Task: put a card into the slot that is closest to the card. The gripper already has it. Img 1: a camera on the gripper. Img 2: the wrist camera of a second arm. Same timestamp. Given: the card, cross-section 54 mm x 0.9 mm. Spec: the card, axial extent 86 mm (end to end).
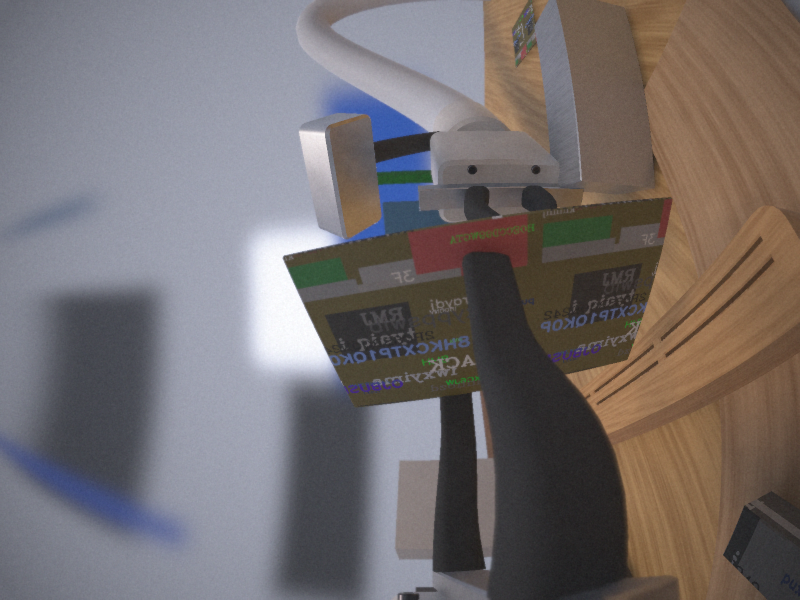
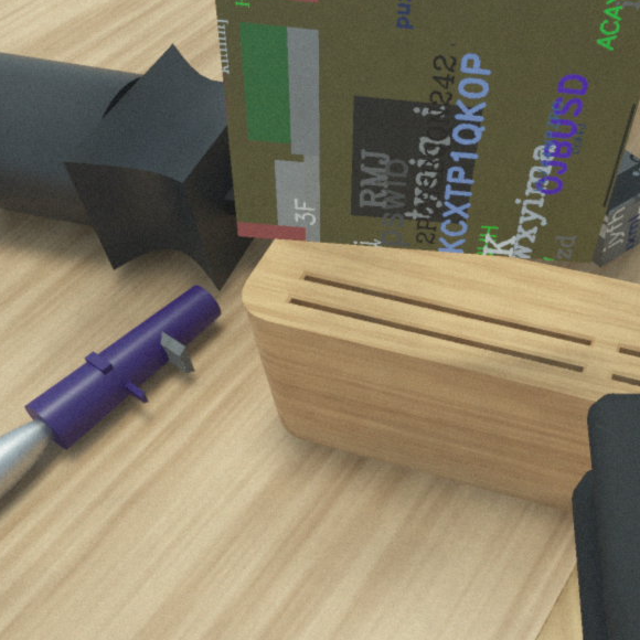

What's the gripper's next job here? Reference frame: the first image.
Tilt the card's back end 8° toward the top of the picture and 2° toward the viewer, pivoting on its tip. Roll it 19° clockwise, as seen from its back end. Move the card 0.20 cm toward the bottom of the picture and 0.08 cm toward the viewer. Then push it straight in.

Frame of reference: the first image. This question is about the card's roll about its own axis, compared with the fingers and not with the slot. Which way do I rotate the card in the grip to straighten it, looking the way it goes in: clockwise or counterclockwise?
clockwise

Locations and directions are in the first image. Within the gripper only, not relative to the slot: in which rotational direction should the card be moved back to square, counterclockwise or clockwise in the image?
Clockwise
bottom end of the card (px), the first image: (650, 291)
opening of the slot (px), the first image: (704, 298)
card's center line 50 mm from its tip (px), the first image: (469, 324)
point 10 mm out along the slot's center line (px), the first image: (681, 298)
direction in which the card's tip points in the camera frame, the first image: [0.98, -0.16, -0.11]
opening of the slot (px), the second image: (431, 331)
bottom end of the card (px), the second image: (418, 248)
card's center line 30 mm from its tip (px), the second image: (437, 65)
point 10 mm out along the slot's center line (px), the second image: (428, 291)
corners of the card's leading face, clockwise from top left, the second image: (248, 233), (581, 259), (581, 263), (247, 237)
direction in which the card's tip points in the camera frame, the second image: [-0.12, 0.67, 0.73]
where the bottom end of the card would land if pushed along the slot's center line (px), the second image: (424, 340)
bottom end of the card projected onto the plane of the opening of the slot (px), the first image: (703, 291)

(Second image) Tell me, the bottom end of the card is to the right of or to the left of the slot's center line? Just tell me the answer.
left

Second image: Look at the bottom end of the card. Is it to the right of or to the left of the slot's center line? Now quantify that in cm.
left, 0.12 cm
